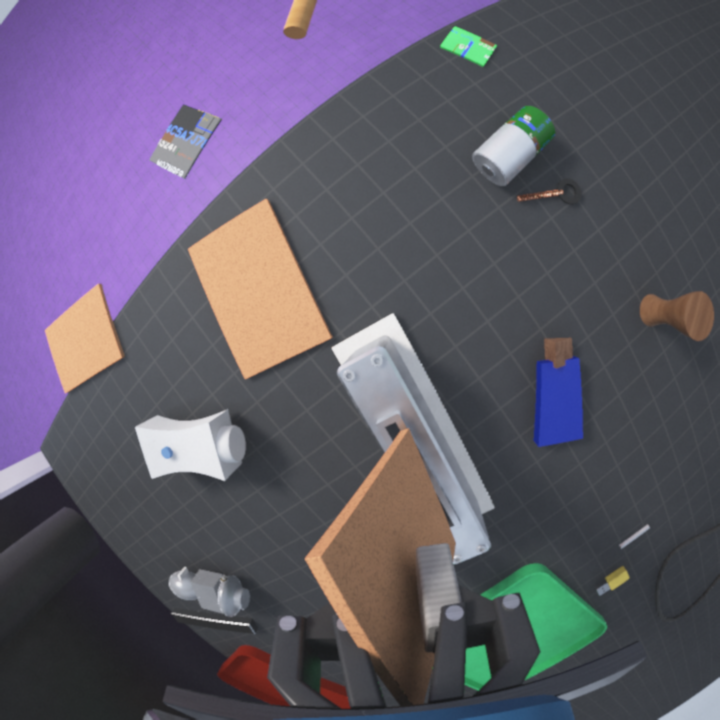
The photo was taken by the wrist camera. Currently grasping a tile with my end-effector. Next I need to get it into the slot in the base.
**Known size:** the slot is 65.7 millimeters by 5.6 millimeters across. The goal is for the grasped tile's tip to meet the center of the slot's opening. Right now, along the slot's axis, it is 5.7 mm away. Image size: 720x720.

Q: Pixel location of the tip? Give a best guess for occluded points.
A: (430, 490)

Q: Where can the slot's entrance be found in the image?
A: (422, 480)

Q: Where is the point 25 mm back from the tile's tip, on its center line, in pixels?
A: (421, 517)

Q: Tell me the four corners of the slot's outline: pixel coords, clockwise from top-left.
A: (384, 427), (395, 421), (454, 525), (444, 529)

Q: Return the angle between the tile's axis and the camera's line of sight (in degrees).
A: 27

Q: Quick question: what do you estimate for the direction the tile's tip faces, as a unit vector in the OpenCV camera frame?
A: [0.31, -0.10, 0.94]

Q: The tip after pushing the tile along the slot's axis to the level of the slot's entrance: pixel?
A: (429, 484)

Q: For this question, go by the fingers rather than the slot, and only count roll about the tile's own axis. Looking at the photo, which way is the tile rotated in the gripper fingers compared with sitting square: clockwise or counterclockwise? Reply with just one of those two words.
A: counterclockwise

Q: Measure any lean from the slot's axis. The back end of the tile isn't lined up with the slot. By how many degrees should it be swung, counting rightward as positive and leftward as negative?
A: +10°

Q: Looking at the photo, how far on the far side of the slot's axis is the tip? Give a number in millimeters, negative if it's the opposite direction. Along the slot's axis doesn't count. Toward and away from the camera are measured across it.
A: +2.6

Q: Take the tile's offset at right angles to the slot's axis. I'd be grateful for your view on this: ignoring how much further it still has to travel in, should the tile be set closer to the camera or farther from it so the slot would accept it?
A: closer

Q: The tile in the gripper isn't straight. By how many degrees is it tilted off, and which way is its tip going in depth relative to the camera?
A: 5°, tip away from the camera

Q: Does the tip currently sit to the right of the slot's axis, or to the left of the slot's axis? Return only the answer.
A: right

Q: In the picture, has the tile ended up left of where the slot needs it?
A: No

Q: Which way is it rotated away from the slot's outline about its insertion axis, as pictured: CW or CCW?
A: CW

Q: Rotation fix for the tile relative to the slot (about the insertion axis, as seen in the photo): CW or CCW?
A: CCW
